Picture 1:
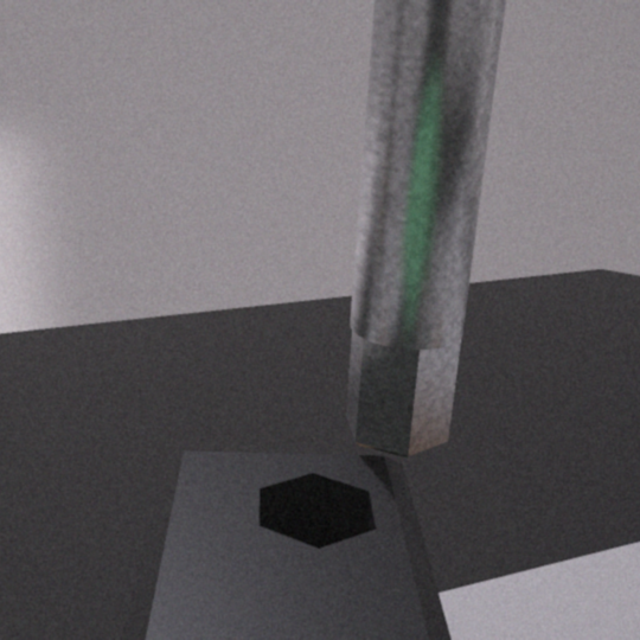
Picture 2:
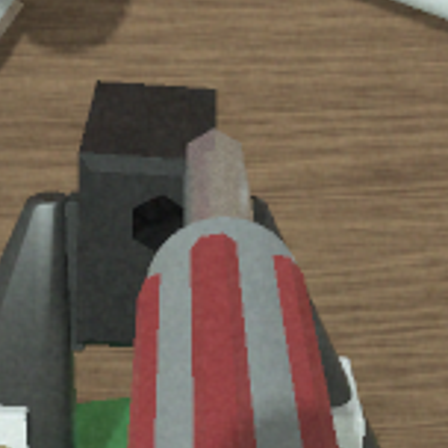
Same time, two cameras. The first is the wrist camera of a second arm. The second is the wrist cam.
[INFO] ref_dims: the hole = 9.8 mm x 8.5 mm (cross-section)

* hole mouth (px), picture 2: (160, 224)
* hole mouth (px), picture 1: (315, 507)
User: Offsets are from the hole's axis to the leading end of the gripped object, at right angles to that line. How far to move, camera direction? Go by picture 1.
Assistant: 11.9 mm toward the camera.
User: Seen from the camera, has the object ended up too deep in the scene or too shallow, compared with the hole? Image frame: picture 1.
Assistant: Too deep
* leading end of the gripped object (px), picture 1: (394, 434)
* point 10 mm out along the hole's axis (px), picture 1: (320, 387)
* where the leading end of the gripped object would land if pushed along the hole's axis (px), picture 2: (214, 157)
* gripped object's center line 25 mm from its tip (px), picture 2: (219, 222)
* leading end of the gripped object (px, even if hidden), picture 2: (214, 157)
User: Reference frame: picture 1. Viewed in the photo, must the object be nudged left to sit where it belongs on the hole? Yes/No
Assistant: Yes
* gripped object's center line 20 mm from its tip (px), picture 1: (417, 208)
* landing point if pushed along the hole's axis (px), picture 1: (394, 436)
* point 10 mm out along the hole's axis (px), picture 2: (158, 251)
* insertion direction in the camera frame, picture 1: [0.00, 0.93, 0.37]
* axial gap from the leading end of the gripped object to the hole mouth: 0.2 mm
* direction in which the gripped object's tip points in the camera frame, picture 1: [-0.01, 0.93, 0.37]
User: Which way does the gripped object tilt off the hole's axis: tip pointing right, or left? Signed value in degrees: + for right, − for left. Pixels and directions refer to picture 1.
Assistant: -1
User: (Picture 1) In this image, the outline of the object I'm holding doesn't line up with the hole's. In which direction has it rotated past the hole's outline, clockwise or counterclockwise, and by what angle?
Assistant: Counterclockwise, 5°.
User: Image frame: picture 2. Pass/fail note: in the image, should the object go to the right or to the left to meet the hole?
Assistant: To the left
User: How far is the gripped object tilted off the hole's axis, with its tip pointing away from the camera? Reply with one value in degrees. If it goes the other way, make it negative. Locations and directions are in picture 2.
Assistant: 0
